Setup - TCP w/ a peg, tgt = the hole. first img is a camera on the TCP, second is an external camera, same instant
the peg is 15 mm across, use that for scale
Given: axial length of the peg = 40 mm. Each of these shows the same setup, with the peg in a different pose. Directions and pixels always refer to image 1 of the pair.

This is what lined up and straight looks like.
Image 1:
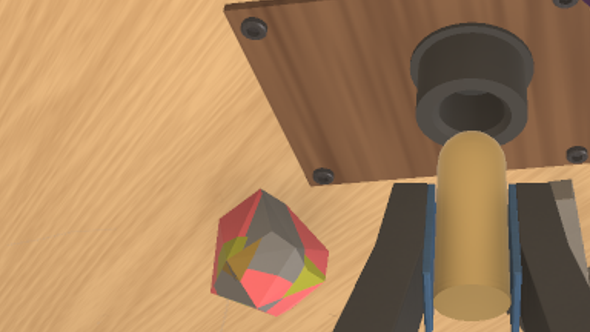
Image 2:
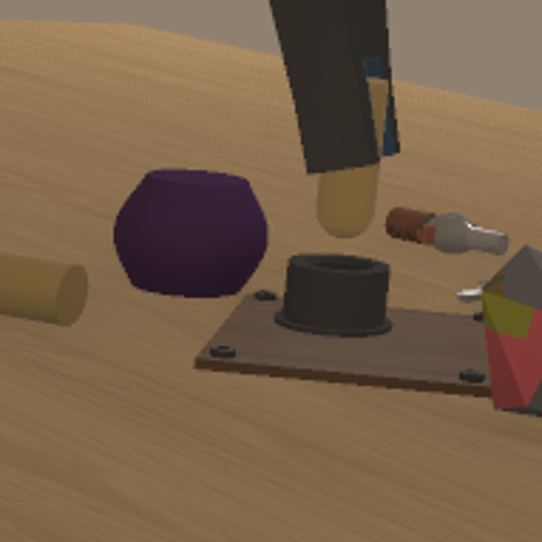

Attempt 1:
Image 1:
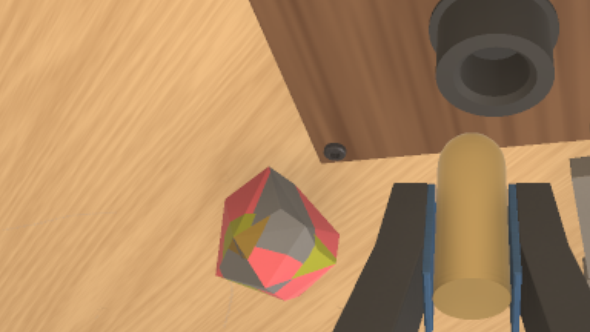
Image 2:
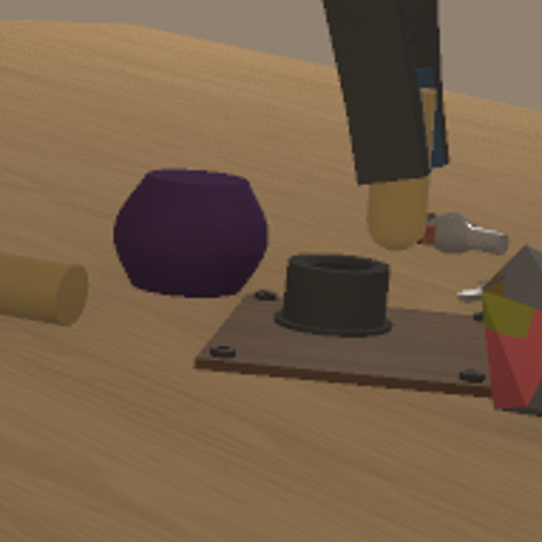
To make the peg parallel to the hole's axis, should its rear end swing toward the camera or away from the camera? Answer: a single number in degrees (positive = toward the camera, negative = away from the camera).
-2
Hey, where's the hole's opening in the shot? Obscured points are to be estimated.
(495, 77)
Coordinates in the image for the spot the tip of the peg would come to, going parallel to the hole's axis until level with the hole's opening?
(471, 122)

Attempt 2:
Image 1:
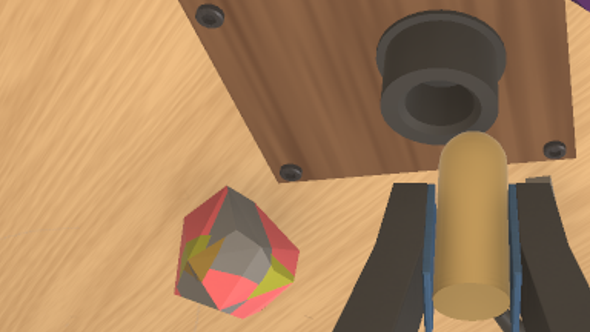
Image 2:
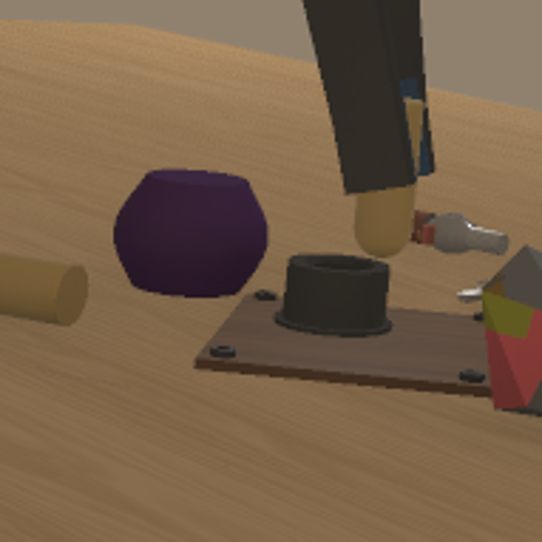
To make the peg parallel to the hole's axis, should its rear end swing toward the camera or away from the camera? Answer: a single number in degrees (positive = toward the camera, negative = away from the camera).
-1
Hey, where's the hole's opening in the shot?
(439, 108)
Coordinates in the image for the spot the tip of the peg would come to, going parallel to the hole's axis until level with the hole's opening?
(473, 134)

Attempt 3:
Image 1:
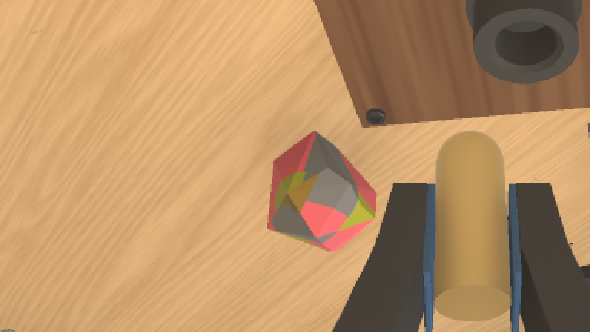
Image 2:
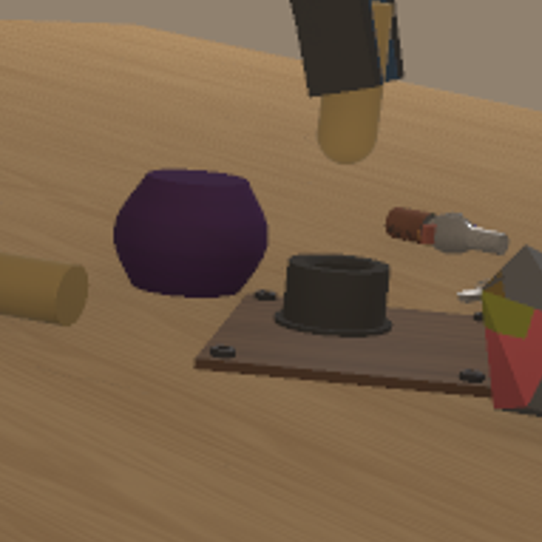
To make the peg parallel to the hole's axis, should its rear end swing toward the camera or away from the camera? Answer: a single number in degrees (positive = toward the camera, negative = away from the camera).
1
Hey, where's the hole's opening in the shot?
(526, 48)
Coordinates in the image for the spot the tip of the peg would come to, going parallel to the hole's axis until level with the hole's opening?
(469, 52)

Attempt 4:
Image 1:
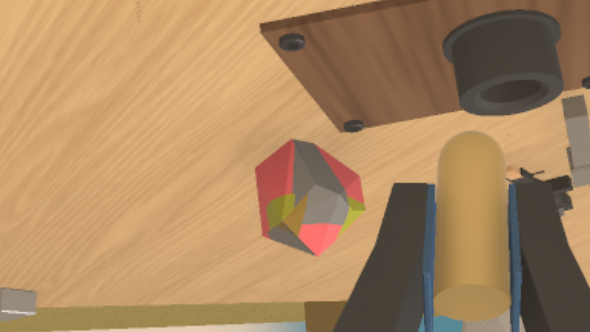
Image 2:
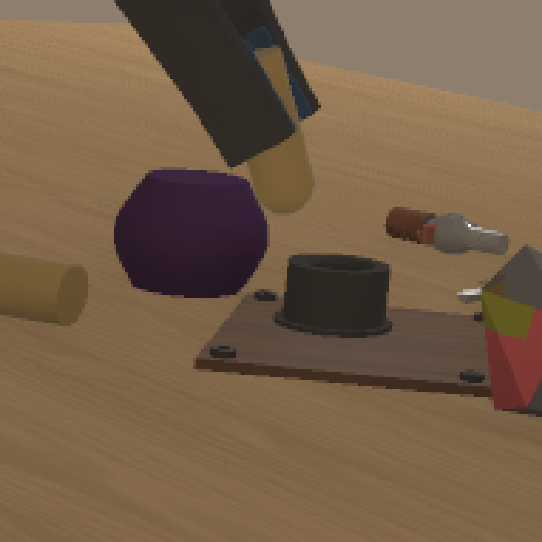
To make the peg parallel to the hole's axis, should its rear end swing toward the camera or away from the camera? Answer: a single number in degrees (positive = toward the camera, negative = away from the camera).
-20
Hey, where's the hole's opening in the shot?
(511, 95)
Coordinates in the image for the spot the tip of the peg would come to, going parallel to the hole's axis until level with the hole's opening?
(463, 84)

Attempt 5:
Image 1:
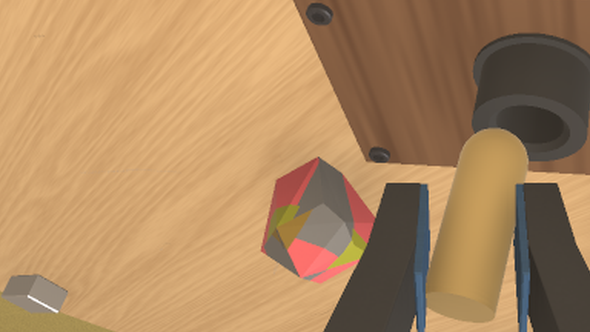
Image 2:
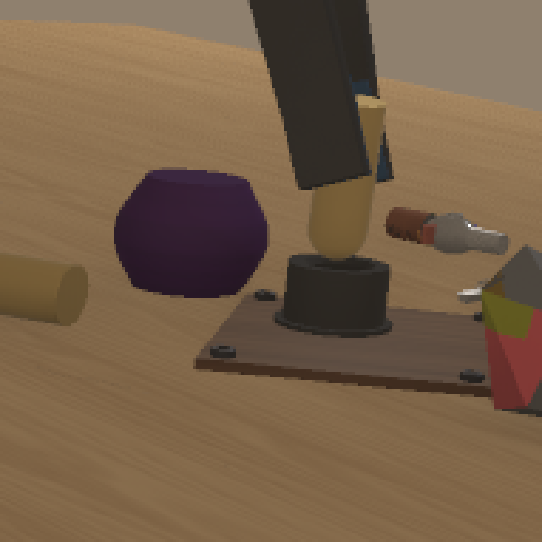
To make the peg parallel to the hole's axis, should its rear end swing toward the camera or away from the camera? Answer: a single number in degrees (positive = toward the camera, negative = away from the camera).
3
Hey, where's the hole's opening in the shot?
(529, 129)
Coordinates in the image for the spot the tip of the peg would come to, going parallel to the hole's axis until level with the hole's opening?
(502, 126)
